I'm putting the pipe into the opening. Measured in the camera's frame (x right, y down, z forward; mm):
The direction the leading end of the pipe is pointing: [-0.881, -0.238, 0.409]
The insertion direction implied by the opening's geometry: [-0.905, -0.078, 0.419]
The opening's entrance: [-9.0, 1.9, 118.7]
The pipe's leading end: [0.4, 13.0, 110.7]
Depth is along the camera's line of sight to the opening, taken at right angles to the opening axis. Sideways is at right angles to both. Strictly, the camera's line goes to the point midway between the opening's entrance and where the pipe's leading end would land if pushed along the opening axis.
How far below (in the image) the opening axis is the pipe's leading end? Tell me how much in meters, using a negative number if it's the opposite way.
0.0104
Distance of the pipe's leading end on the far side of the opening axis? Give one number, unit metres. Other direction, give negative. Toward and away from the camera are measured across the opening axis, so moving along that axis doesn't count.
-0.0021
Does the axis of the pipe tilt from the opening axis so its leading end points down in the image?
No
